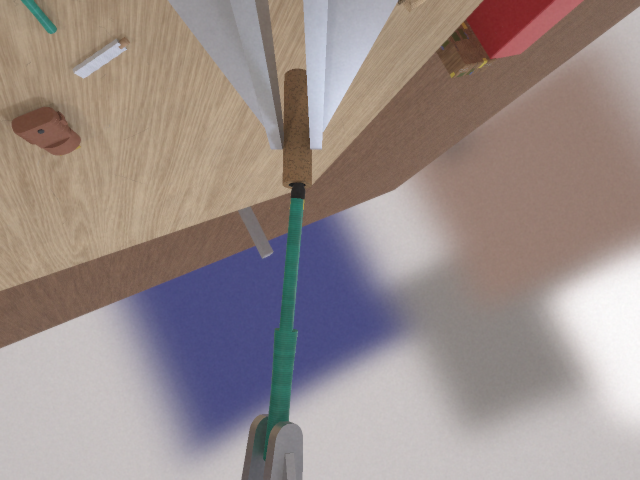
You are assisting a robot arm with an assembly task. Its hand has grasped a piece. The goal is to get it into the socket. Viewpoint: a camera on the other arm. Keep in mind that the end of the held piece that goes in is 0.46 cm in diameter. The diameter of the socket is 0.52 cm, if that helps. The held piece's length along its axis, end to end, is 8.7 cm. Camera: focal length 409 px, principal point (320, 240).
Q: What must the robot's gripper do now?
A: Tilt the piece's back end 4.4 degrees right and 6.8 degrees to the near side, pivoting on its tip. Shift the piece 1 mm left and 3 mm to the far side. Then slide it straight in.
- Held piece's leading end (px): (299, 183)
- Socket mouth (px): (297, 185)
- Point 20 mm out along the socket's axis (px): (296, 244)
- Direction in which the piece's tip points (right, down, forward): [0.08, -0.99, 0.06]
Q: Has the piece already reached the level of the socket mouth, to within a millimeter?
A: Yes
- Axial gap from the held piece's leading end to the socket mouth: 0 mm
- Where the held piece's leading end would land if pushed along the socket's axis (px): (299, 182)
